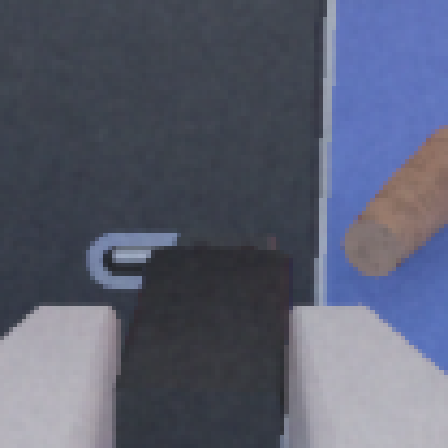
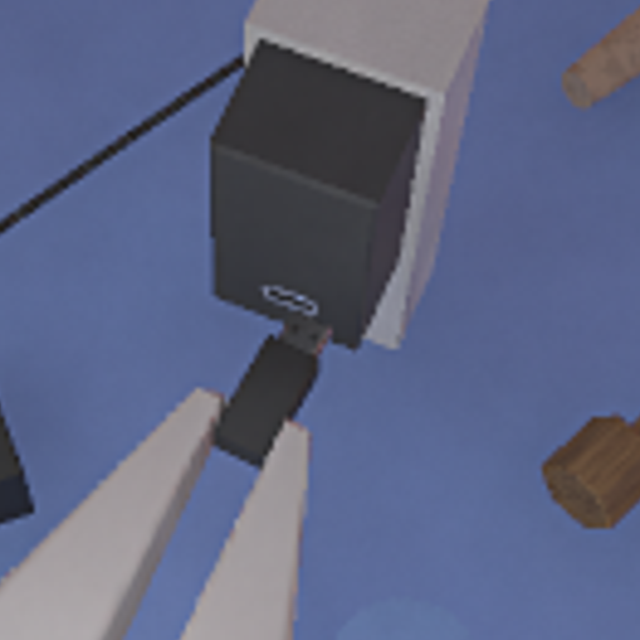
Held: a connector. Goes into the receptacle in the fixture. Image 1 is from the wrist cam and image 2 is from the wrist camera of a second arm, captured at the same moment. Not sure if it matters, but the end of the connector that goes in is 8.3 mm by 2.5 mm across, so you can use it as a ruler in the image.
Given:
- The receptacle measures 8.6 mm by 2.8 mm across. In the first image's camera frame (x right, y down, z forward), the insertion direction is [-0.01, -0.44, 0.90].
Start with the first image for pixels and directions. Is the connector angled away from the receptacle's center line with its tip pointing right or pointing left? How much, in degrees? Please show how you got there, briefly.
Tip at [227, 244]
20 mm back along its center line: [207, 368]
If it were straight, that would be at [231, 367]
The difference has a component of 24.6 px left
At about 14.83 px/mm, that's 24.6 / 14.83 = 1.7 mm
Its back end leans asin(1.7 / 20) = 5° that way, so its tip points right
So: Right, 5 deg

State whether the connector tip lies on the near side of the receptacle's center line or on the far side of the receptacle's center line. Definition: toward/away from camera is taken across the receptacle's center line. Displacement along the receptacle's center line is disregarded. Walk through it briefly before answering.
The first image: tip at [227, 244], receptacle at [154, 260]
The second image: tip at [312, 321], receptacle at [290, 299]
Let g be the gap along the axis, d the offset away from the first image's camera, and s the offset to the right in the first image
s ≈ 5.9 mm
In the first image it looks -1.7 mm out along the axis: 0.43 g + 0.9 d - 0.05 s = -1.7
In the second image it looks 1.8 mm out along the axis: 0.89 g + 0.45 d - 0.07 s = 1.8
Solving: g = 4.3 mm, d = -3.6 mm
So: Near side

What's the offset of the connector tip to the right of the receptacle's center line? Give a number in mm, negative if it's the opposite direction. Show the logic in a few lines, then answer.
Tip at [227, 244], receptacle at [154, 260]
Gap along the axis ≈ 4.3 mm
Pushed straight in, it lands at [226, 222]
Its miss has a component of 71.5 px right
Scale that way ≈ 12.14 px/mm
Offset = 71.5 / 12.14 = 5.9 mm
So: 5.9
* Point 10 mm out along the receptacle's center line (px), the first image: [150, 315]
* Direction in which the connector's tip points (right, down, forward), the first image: [0.07, -0.45, 0.89]
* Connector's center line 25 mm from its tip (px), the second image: [246, 436]
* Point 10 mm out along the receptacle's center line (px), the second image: [268, 345]
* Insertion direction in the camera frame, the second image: [0.40, -0.89, 0.24]
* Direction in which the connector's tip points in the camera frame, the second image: [0.47, -0.85, 0.22]
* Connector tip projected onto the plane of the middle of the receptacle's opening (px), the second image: [322, 301]

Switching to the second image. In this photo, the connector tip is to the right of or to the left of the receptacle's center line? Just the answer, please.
Right
